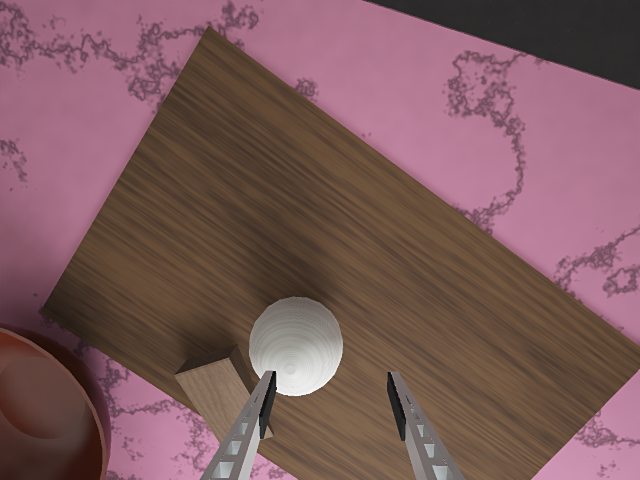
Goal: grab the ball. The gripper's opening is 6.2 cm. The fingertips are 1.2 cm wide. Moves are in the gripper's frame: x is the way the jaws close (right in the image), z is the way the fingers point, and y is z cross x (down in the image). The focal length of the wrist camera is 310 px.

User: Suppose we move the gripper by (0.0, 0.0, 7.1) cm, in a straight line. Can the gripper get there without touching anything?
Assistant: No.

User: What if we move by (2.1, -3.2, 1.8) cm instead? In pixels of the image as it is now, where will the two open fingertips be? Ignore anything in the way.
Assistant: (314, 313) and (418, 314)

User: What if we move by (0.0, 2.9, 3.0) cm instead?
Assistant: (285, 393) and (378, 394)
